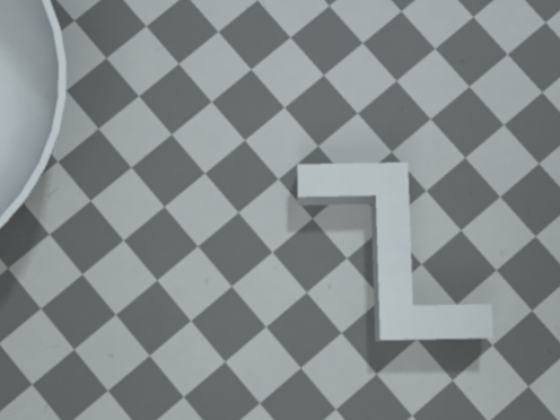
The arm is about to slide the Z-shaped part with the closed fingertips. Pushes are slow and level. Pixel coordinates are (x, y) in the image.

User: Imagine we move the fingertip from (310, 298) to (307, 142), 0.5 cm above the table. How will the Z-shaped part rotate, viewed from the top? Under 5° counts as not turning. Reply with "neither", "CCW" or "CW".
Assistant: CW
